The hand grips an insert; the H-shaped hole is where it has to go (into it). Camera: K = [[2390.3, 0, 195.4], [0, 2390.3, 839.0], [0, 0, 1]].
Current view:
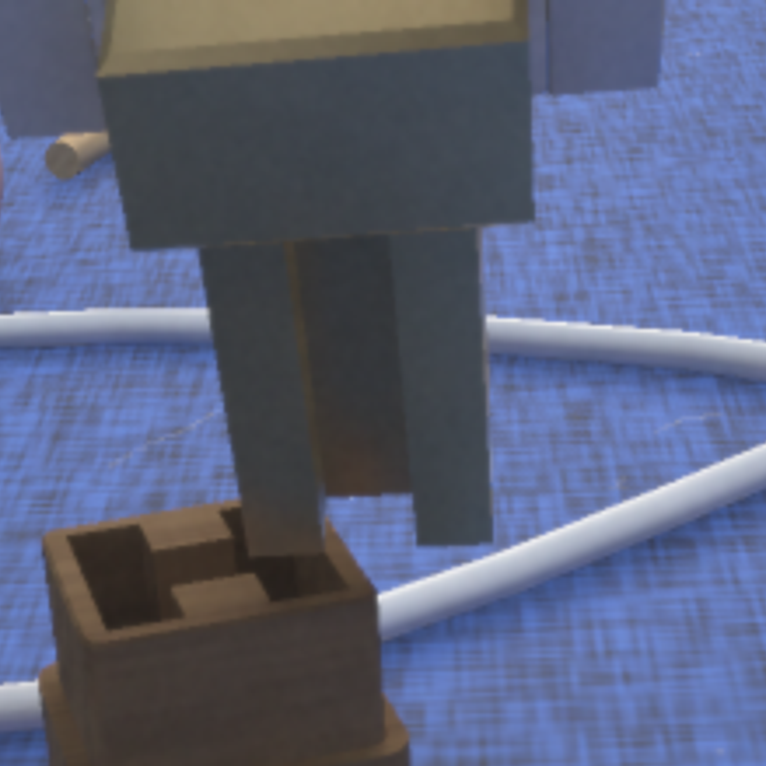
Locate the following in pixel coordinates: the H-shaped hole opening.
[202, 561]
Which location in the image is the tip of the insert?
[373, 474]
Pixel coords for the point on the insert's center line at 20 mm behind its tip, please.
[353, 294]
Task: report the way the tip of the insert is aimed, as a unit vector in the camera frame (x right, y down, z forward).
[0.14, 0.60, 0.79]
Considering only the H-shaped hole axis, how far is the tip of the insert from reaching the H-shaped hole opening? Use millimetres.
5.6 mm
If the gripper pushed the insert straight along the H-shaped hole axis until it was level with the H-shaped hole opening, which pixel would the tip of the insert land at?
[376, 533]
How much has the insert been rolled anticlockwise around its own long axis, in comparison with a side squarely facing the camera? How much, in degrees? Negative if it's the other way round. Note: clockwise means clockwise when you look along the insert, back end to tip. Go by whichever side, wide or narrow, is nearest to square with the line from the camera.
-5
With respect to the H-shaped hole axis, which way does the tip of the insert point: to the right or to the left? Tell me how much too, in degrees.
3 degrees right
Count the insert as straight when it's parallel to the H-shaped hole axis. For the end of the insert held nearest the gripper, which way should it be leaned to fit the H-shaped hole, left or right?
right
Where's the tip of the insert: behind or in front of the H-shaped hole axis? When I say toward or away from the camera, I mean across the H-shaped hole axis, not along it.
Behind
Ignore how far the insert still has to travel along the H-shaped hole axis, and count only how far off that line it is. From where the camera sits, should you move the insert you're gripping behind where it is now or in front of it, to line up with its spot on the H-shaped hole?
In front
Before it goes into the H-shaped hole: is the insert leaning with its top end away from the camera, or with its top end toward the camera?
toward
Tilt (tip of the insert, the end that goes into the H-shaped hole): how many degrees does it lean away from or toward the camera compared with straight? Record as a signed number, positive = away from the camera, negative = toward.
22°
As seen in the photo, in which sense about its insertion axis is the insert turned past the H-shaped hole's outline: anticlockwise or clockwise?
clockwise
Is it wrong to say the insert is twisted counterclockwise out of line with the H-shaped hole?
Yes
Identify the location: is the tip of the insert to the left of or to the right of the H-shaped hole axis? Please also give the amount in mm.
15.3 mm right
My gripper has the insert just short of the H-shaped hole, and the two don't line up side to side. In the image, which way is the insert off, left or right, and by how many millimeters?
Right, 15.3 mm
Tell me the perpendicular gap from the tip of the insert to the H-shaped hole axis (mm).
15.6
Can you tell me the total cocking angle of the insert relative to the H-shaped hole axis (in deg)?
22
